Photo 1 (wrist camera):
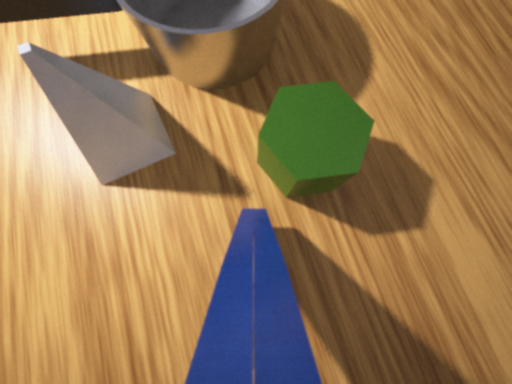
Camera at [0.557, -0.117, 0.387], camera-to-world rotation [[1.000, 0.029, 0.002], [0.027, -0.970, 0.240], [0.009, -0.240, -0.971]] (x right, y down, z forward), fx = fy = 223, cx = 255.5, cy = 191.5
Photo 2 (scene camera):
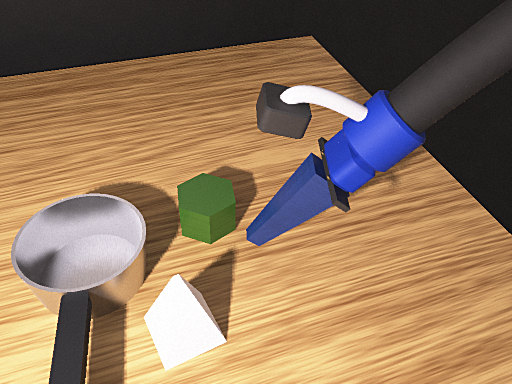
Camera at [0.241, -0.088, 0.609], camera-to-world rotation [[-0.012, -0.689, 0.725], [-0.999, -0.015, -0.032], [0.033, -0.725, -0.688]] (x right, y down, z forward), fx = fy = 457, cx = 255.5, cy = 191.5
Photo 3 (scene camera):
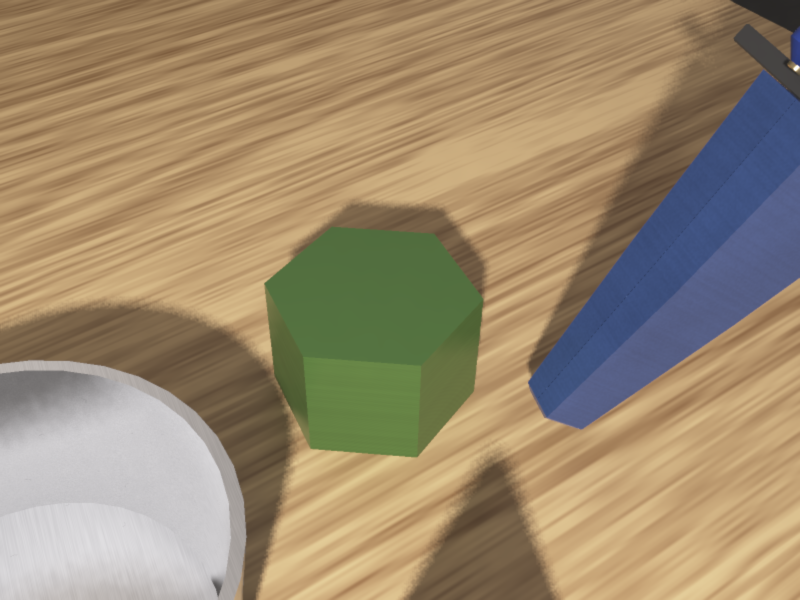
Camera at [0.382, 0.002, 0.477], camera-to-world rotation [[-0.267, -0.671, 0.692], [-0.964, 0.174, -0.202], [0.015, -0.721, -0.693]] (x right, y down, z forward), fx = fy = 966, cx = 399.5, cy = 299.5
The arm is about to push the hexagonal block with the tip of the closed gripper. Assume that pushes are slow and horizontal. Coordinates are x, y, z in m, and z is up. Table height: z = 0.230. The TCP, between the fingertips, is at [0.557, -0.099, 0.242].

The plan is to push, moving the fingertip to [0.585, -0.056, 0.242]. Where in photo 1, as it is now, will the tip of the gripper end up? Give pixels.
[296, 157]

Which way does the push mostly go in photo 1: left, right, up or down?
up

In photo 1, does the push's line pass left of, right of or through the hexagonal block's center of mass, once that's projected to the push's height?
Through it

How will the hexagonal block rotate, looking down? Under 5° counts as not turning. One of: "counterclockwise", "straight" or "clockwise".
straight
